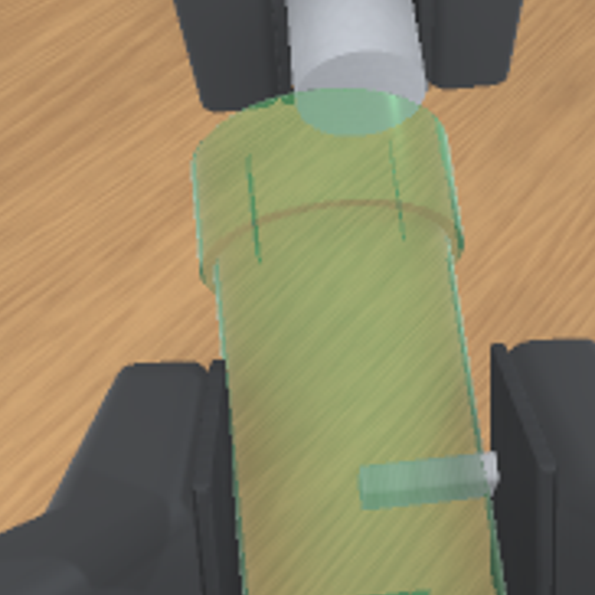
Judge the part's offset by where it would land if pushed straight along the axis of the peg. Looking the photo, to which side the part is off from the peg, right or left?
Left
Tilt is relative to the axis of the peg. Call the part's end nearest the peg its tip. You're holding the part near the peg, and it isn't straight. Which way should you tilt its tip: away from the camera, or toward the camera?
away
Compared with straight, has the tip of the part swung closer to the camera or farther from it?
closer
